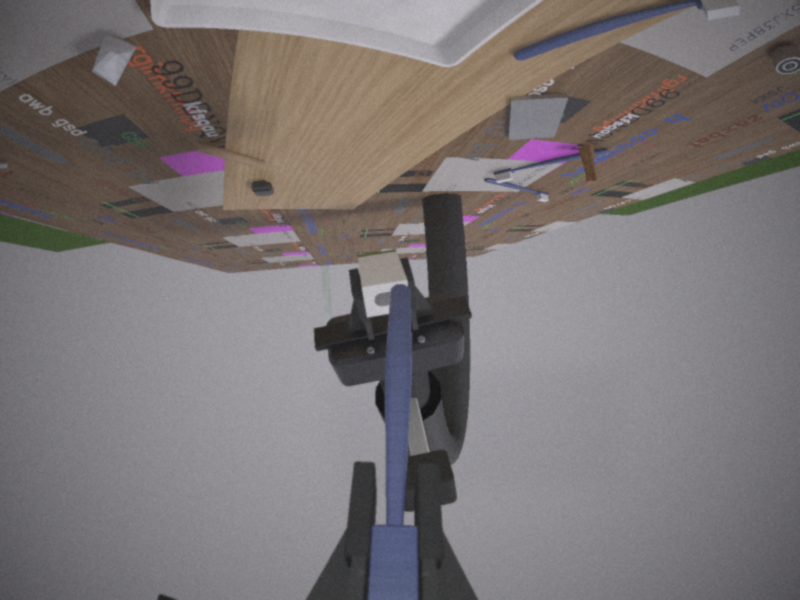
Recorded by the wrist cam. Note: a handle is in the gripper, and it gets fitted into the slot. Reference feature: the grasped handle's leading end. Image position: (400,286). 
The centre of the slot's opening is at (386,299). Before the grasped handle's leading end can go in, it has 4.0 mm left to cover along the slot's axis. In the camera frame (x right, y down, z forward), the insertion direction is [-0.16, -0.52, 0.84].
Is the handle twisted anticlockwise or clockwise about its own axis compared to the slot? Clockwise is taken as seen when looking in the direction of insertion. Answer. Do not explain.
Clockwise
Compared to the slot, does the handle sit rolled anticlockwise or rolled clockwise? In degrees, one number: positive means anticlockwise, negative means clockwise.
-7
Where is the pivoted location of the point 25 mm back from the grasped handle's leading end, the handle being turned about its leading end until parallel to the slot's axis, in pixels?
(409,313)
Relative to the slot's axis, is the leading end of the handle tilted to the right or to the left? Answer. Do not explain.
Right
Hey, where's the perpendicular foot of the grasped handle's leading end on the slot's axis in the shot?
(387,303)
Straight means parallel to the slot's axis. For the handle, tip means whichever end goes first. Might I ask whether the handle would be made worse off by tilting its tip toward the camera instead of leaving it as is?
No
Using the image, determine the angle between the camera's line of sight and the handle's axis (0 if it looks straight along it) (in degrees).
29°
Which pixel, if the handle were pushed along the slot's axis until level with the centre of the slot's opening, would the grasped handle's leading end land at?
(399,282)
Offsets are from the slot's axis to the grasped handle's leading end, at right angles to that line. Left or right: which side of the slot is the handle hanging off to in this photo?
right
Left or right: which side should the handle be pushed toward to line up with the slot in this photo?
left
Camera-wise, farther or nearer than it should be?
Nearer
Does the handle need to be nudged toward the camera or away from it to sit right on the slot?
Away from it
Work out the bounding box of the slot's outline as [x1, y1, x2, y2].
[374, 291, 399, 306]
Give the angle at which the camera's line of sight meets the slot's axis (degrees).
32°
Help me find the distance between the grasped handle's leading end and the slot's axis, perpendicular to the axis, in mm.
11 mm
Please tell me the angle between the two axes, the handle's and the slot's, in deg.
10°
